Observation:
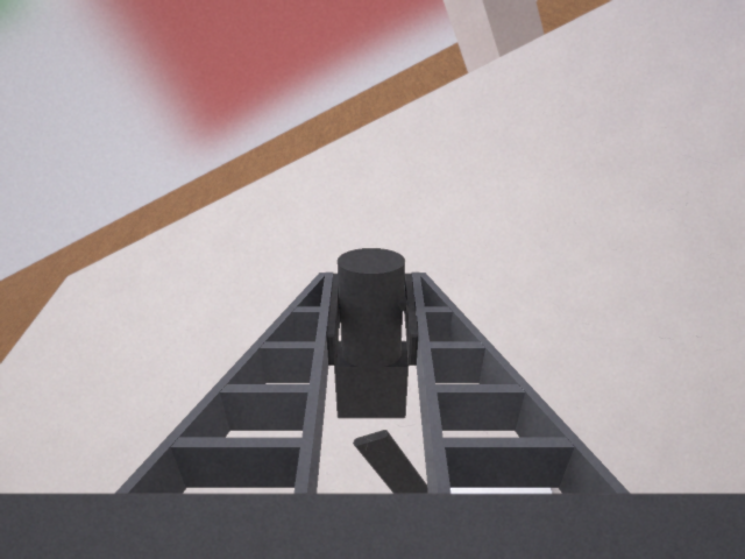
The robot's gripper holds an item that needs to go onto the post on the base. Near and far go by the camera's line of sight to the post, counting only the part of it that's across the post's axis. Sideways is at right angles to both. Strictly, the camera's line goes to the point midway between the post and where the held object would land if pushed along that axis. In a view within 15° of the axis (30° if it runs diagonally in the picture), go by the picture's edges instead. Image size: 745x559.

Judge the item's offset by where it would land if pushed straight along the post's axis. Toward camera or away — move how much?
9.0 mm away from the camera.
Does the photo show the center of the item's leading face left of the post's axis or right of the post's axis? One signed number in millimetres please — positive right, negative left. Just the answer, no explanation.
5.9
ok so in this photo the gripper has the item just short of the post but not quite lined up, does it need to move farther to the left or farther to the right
farther to the left
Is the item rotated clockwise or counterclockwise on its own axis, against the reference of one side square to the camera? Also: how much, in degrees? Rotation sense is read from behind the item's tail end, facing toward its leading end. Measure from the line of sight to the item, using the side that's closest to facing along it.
0°
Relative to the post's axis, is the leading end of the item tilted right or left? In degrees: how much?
left, 22°
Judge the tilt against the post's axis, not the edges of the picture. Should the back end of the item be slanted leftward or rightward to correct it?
It should be slanted leftward.
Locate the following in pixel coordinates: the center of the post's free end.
(370, 437)
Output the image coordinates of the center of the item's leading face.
(371, 405)
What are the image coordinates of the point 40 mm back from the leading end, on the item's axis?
(371, 290)
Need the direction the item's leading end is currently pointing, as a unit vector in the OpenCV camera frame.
[0.00, 0.81, 0.58]
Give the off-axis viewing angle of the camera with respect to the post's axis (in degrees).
43°
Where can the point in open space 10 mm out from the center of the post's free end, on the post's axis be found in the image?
(355, 419)
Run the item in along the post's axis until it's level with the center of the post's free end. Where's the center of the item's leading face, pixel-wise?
(399, 443)
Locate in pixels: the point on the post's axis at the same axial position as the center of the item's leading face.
(342, 401)
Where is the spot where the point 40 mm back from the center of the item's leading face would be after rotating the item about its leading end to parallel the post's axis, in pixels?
(298, 304)
